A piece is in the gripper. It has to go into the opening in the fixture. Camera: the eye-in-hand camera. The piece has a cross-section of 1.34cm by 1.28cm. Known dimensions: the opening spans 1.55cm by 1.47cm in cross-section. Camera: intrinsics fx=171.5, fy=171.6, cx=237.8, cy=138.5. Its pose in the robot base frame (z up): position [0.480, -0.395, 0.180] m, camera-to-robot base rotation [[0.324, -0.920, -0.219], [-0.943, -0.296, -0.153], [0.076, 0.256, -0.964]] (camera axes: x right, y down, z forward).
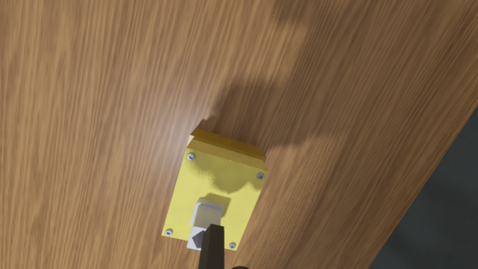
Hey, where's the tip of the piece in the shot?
(215, 232)

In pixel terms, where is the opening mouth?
(203, 240)

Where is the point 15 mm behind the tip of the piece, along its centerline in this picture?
(213, 255)

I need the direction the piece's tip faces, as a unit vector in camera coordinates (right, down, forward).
[-0.08, -0.26, 0.96]

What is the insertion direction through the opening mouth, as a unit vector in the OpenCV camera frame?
[-0.08, -0.26, 0.96]

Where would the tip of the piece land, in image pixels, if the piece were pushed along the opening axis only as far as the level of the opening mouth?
(215, 222)

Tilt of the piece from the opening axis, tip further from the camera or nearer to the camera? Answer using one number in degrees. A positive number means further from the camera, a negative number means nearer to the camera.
0

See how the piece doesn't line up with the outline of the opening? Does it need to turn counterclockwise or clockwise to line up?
clockwise

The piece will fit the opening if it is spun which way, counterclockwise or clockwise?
clockwise

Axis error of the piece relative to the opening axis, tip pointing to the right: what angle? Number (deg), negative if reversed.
0

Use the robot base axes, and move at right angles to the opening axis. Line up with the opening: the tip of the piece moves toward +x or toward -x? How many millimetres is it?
15.4 mm -x

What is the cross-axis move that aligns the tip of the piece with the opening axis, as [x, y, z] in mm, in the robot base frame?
[-15.4, 3.7, 0.0]

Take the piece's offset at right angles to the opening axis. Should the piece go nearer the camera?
No

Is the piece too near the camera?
Yes

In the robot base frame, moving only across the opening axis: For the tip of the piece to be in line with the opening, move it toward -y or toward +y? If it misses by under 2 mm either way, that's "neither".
+y

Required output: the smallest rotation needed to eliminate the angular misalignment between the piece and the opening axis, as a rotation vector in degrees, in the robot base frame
[0, 0, 0]
